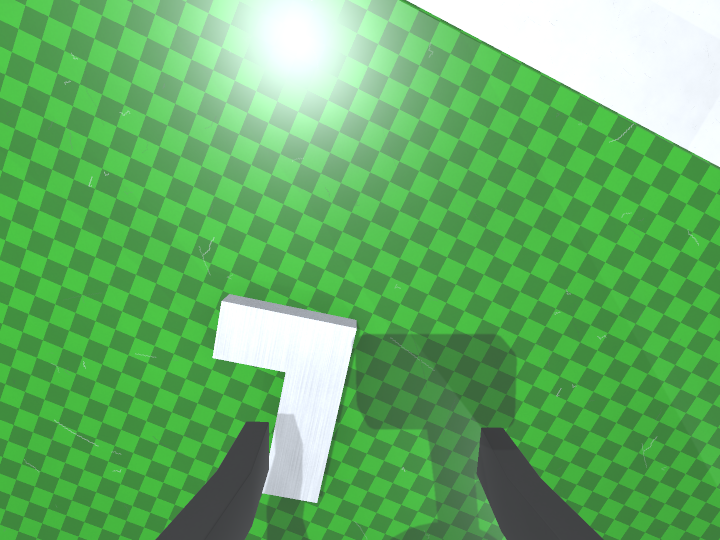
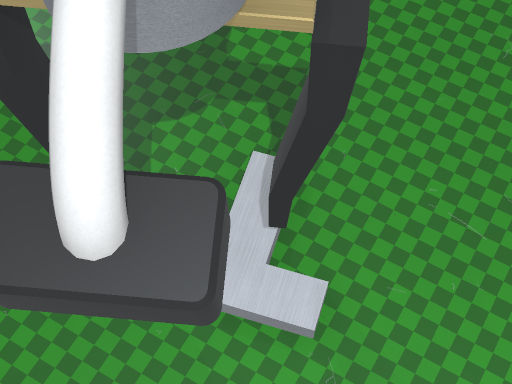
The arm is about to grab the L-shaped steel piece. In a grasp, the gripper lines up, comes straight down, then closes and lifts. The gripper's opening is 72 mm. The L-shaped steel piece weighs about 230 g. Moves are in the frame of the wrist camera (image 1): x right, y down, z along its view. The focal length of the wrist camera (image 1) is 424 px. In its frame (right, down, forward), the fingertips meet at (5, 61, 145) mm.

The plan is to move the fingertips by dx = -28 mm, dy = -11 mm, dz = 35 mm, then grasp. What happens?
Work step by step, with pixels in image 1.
Open fingertips: (220, 385) and (391, 389)
Their height above the table: 5 mm
Way in: clear.
The fingers overlap it by 5 mm from their tips.
Width at the pads: 26 mm
Once gripped, the pads press on it about 5° from head-on.
Weight: about 230 g
Center of mass: (295, 387), 7 mm horizontally from the middle of where it's gripped
The pads can hold that.
Answer: It's held firmly, and lifts cleanly.

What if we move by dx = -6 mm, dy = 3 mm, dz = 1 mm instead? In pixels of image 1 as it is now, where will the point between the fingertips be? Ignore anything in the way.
(356, 456)

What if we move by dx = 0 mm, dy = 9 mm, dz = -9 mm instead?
(375, 486)
